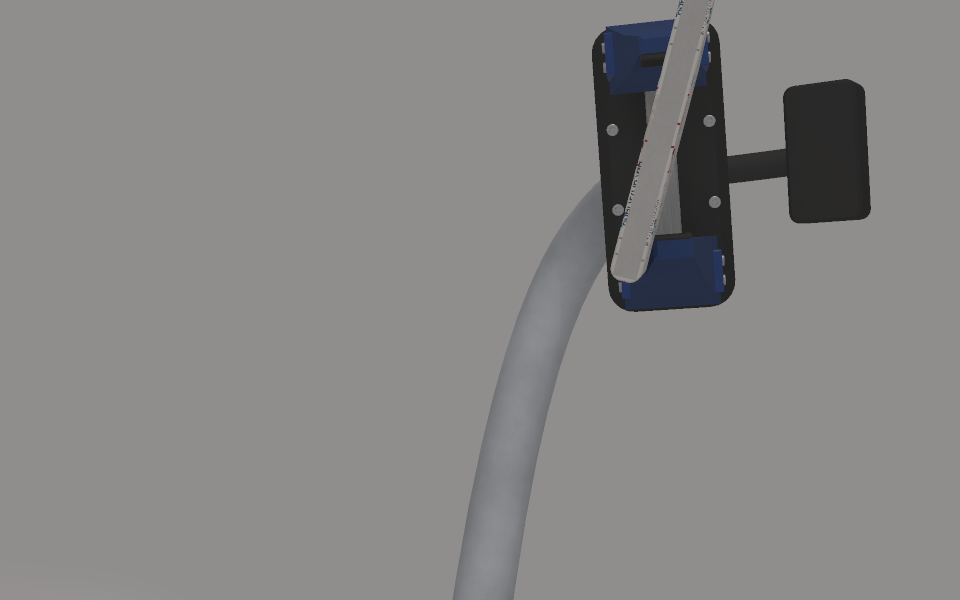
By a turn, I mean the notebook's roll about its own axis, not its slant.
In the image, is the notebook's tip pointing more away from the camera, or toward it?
Toward
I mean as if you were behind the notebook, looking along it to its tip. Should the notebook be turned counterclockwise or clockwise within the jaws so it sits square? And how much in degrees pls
18° clockwise
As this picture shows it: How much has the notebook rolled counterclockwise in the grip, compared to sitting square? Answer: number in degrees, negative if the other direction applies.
-18
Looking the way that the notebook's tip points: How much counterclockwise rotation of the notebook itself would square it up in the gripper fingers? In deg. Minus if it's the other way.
-18
